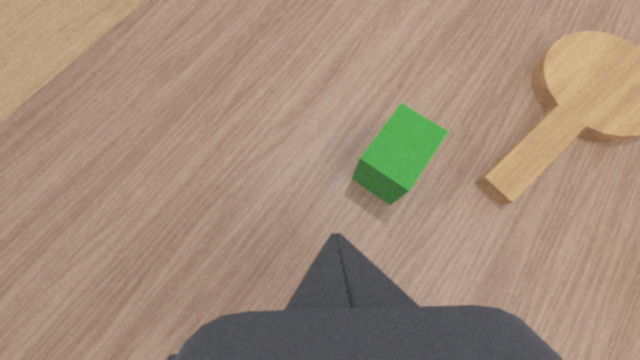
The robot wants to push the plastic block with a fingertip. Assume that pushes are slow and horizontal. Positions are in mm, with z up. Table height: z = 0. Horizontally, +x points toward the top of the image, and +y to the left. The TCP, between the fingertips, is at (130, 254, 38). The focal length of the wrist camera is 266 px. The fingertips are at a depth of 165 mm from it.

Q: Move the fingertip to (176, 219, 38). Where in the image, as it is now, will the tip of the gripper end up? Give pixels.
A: (387, 171)

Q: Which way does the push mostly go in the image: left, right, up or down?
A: up

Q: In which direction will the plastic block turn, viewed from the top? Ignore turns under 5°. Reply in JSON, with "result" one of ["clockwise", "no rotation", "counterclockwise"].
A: {"result": "no rotation"}

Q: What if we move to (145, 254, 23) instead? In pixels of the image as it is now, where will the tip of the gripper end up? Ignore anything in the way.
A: (333, 222)

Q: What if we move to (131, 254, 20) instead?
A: (334, 242)

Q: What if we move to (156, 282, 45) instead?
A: (290, 199)
